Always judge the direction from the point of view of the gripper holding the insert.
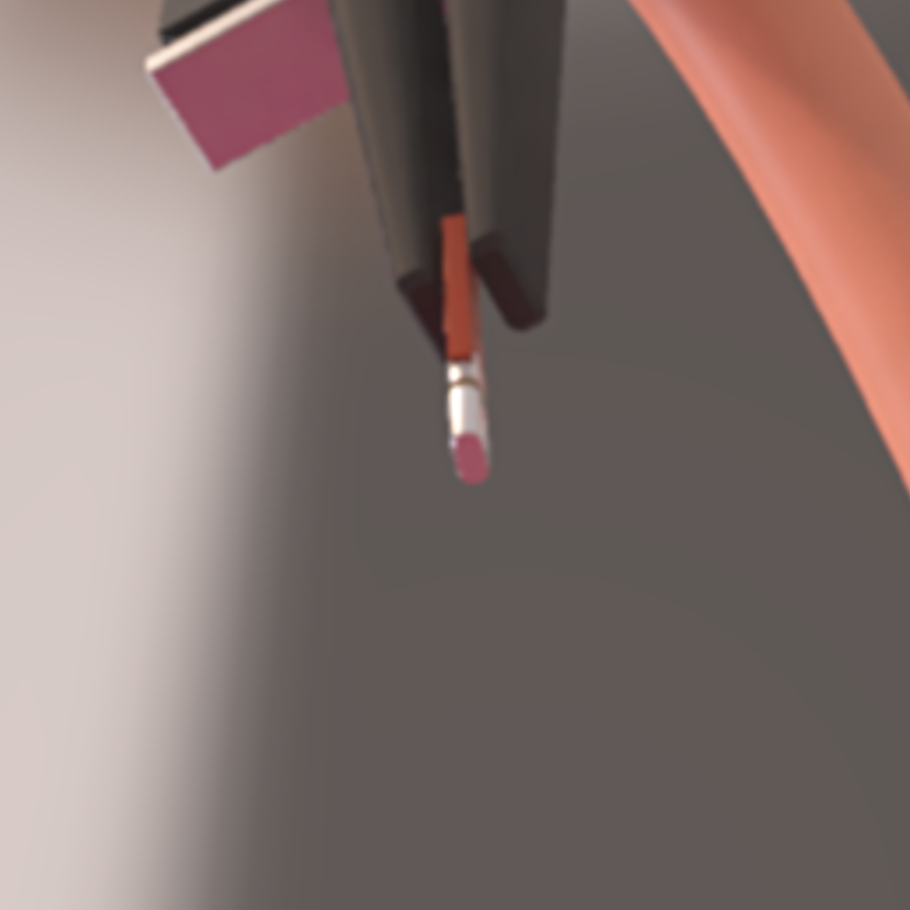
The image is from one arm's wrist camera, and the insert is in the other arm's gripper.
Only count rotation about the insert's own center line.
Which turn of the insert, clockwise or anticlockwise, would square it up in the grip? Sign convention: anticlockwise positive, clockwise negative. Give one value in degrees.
-17
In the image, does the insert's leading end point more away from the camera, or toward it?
Toward
